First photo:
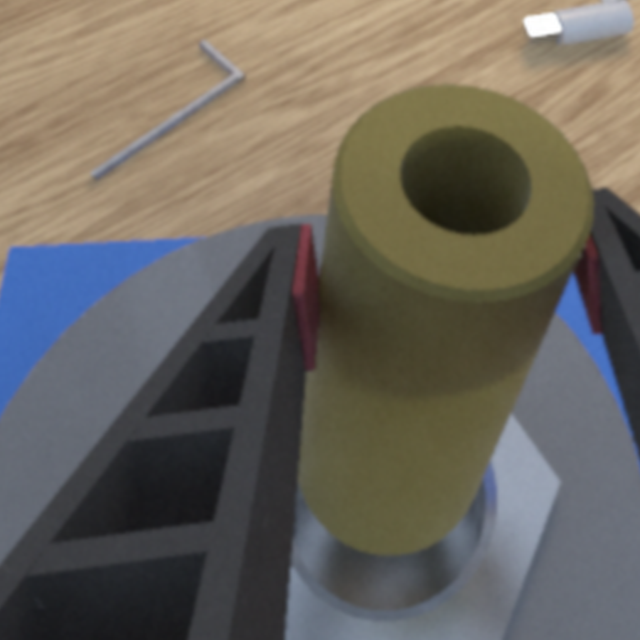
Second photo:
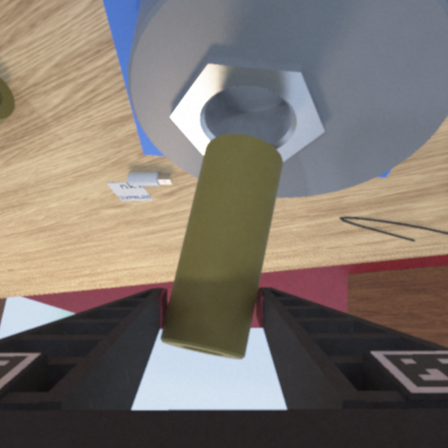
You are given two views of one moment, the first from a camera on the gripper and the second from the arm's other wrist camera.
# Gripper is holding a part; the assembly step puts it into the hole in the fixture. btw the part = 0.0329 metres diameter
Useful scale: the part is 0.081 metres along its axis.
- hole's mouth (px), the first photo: (388, 496)
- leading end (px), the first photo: (389, 455)
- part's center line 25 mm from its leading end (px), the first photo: (407, 389)
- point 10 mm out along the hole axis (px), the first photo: (389, 478)
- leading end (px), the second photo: (243, 159)
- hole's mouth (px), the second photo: (247, 124)
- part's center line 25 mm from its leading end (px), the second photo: (231, 214)
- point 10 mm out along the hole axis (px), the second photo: (245, 144)
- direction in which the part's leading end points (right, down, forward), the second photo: [0.21, -0.96, 0.18]
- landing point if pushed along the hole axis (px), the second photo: (246, 128)
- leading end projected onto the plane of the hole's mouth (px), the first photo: (388, 483)

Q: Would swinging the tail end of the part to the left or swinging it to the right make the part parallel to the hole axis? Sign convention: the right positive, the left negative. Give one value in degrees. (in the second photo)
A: 6

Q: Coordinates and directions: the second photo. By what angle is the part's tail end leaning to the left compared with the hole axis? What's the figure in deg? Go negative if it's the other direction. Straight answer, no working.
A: 6

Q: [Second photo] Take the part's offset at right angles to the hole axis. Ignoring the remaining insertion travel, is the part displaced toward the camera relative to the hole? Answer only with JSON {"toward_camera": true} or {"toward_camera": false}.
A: {"toward_camera": false}

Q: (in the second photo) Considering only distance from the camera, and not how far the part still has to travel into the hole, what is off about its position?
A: It is too far from the camera

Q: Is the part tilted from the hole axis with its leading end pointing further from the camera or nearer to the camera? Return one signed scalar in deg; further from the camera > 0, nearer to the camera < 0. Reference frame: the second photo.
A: -4

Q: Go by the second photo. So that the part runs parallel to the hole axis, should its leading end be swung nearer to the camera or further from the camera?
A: further
